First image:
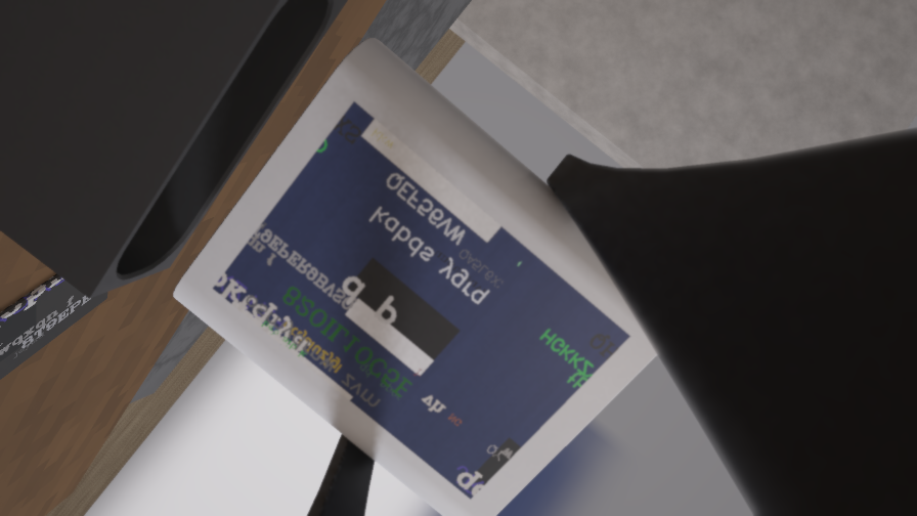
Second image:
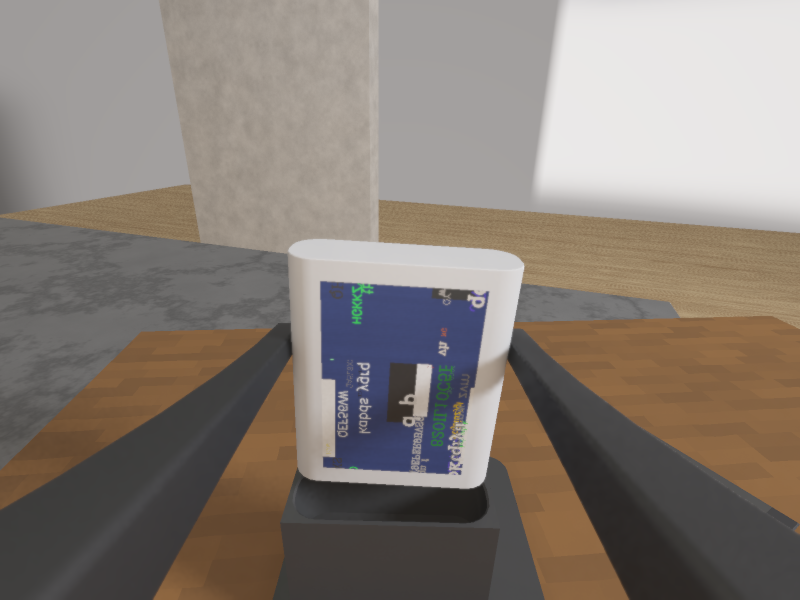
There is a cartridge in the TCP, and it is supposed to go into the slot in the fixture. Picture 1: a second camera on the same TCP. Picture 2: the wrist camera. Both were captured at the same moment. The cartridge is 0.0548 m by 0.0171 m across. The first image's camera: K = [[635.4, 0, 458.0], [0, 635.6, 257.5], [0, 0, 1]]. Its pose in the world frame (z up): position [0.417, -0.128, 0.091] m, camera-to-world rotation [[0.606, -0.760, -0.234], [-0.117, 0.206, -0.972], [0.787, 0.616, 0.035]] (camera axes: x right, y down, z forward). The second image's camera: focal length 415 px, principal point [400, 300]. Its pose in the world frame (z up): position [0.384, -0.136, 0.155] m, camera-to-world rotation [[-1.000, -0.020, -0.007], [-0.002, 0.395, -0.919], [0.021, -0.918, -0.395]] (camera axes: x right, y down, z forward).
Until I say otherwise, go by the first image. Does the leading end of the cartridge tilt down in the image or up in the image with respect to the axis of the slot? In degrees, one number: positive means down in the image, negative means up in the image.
-2

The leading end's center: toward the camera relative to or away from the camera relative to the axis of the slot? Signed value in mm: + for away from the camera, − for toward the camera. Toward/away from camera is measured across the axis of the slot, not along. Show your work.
The first image: leading end at [276, 173], slot at [225, 140]
The second image: leading end at [392, 462], slot at [391, 491]
Let g be the gap along the axis, d the offset away from the first image's camera, and s the offset downward in the first image
s ≈ -0.8 mm
In the first image it looks 9.2 mm out along the axis: 0.94 g + 0.34 d = 9.2
In the second image it looks 8.0 mm out along the axis: 0.67 g + 0.71 d - 0.23 s = 8.0
Solving: g = 8.8 mm, d = 2.7 mm
So: +2.7

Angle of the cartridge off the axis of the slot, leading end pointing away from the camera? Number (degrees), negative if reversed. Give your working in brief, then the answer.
If it were straight, the cartridge would be seen about 75° from end-on
It's seen about 76° from end-on
Its rear end leans 76 - 75 = 1° away from the camera, so its leading end points toward the camera
So: -1

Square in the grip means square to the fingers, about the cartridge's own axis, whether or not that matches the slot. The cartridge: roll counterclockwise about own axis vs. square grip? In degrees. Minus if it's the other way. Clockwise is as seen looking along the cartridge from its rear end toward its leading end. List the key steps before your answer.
Across its leading end, its midline runs from [186, 293] to [376, 38]
Square in the fingers, that would run from [186, 293] to [376, 38]
So it's rolled about 0°
So: 0

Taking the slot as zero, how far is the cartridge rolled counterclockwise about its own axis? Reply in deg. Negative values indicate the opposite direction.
0
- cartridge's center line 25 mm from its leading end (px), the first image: [392, 270]
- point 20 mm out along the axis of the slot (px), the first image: [324, 217]
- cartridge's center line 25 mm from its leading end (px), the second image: [396, 391]
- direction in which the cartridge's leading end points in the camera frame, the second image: [-0.06, 0.92, 0.39]
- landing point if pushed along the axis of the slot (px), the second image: [391, 483]
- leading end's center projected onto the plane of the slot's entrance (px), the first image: [234, 140]
